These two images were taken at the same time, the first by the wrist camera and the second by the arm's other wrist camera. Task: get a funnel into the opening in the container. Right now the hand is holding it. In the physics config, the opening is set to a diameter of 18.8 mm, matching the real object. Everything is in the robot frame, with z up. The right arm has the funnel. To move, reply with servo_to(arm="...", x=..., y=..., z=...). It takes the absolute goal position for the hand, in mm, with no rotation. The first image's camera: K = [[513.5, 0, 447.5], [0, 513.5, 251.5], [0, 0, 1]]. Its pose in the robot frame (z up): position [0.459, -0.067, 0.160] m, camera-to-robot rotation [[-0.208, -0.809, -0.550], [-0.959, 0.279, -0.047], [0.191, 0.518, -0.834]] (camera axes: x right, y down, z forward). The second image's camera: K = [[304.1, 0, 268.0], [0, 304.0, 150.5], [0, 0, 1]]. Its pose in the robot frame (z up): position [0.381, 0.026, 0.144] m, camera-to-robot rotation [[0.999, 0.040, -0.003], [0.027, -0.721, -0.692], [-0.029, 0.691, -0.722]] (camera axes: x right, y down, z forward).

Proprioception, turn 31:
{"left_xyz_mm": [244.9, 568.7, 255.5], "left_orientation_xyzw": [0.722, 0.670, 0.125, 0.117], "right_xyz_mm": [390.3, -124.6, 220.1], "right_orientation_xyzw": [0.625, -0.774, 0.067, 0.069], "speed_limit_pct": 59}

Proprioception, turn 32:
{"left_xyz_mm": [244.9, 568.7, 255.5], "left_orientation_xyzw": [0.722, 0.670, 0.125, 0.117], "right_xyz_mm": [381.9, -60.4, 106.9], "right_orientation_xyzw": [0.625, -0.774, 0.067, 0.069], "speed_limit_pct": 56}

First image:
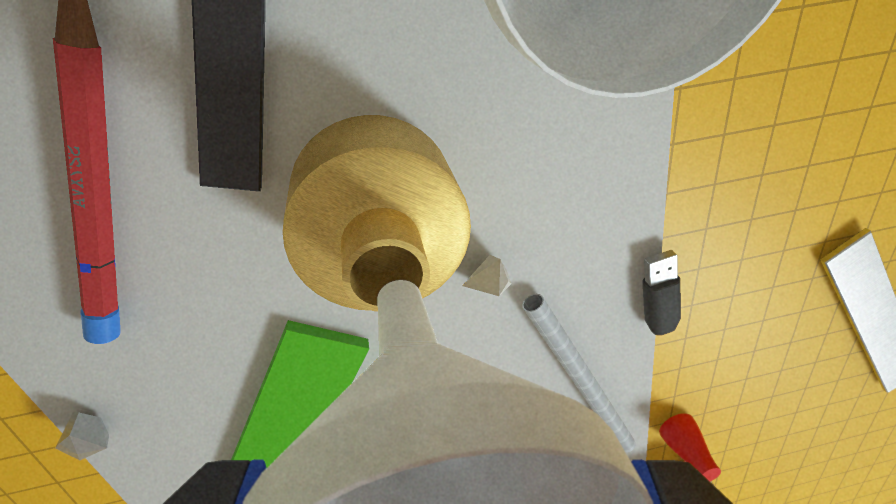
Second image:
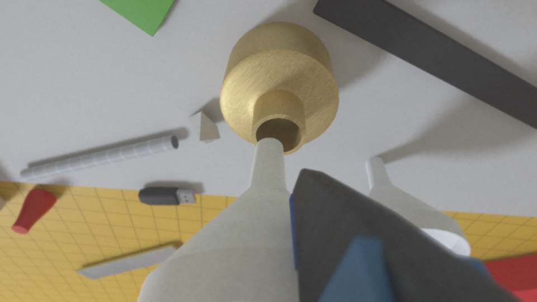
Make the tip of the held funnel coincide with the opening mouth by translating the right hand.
servo_to(arm="right", x=385.5, y=-58.7, z=101.6)
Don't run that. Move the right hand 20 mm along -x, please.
servo_to(arm="right", x=361.9, y=-60.4, z=106.9)
